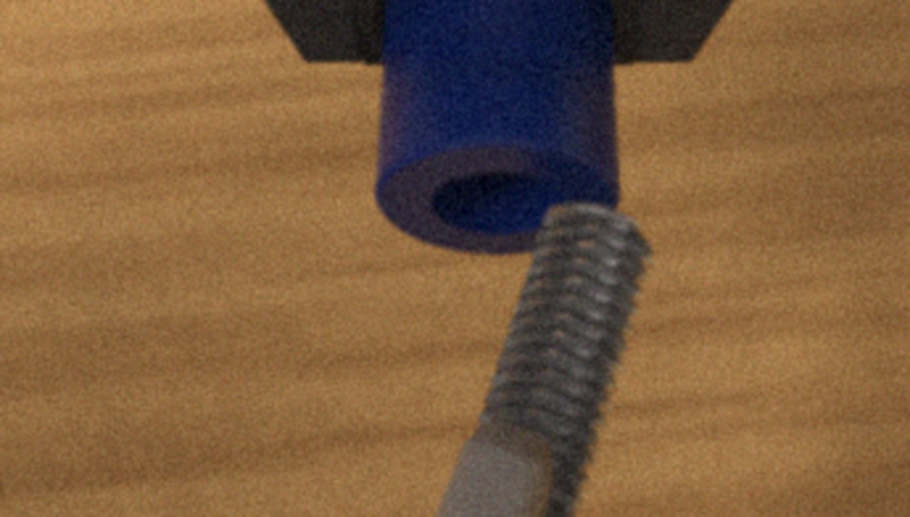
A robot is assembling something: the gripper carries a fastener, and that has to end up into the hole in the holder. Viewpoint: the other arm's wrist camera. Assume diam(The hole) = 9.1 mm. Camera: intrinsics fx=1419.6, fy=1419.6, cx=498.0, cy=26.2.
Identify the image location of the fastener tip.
(601, 230)

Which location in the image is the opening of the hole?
(497, 204)

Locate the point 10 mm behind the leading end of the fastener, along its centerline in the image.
(559, 366)

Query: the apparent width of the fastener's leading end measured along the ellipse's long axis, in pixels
114 px

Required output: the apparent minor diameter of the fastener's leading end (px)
50 px

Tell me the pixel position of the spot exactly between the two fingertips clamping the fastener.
(511, 507)

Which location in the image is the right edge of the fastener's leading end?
(657, 245)

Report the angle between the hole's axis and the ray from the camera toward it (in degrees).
63 deg

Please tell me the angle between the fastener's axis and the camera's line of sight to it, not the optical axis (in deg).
64 deg

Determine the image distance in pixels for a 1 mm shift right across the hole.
14.9

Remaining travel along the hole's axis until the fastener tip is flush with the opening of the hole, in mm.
1.2 mm

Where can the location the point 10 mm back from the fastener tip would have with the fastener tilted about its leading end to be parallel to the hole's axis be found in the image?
(607, 373)

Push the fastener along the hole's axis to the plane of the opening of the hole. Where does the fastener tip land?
(600, 214)

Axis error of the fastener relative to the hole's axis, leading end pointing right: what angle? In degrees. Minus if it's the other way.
17

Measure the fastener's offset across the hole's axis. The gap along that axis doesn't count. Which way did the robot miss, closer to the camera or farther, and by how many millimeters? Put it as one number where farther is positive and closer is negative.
+1.7 mm
